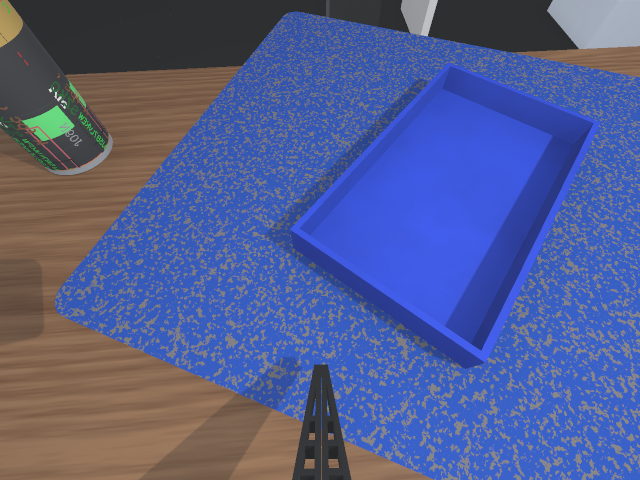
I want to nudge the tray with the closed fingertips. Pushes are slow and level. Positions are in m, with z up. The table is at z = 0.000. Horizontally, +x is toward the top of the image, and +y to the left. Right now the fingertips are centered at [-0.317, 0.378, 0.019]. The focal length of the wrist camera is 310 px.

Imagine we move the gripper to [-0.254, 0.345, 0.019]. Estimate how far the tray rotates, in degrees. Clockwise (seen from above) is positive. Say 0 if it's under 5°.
0
